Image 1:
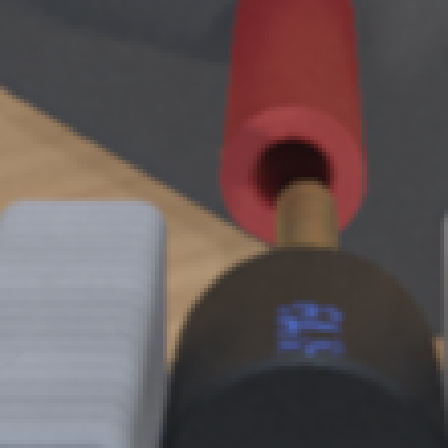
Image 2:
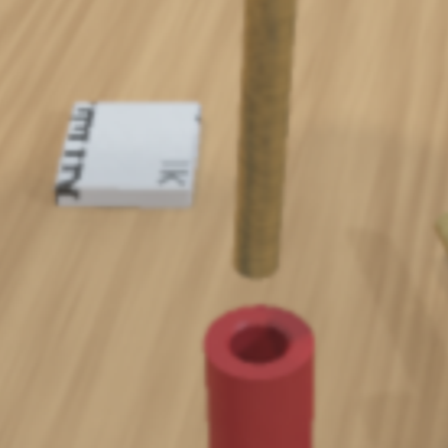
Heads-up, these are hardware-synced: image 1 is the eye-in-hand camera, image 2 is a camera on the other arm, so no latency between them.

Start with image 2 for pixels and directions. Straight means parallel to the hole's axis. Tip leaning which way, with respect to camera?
Away from the camera.
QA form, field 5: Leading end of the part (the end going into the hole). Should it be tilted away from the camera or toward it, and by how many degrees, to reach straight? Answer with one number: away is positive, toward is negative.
-2°
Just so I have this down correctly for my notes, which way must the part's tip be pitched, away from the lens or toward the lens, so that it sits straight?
Toward
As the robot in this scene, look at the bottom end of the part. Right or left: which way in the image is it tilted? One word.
left
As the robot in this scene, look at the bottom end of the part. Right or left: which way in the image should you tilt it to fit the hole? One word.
right
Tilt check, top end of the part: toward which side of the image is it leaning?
Right
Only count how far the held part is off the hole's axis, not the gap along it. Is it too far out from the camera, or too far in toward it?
Too far in toward the camera, 1.1 mm.
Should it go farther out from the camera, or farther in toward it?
Farther out from the camera, 1.1 mm.
